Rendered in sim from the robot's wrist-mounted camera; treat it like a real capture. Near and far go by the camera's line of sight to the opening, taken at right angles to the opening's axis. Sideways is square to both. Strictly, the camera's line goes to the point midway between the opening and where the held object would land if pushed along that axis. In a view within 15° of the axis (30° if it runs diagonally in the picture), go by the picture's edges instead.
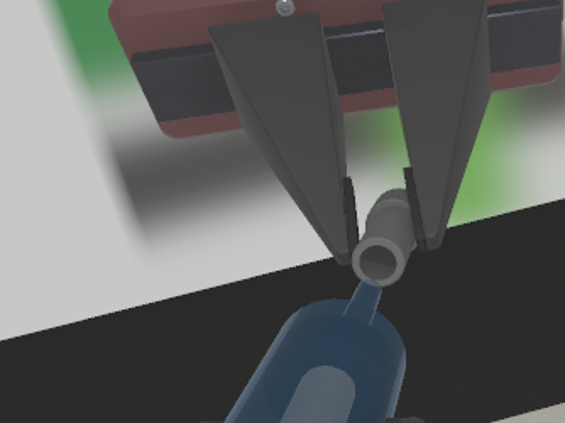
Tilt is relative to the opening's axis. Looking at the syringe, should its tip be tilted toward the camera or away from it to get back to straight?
away

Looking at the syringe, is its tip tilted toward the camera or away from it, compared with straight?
toward

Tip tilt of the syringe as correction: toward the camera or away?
As correction, the tip should be tilted 2° away from the camera.

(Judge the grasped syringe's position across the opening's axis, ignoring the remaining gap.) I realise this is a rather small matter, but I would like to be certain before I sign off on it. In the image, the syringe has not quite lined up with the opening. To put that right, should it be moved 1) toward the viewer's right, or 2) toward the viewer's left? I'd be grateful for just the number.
2

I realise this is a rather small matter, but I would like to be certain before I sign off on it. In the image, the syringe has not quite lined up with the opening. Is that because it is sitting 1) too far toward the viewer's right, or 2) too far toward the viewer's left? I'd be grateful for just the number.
1
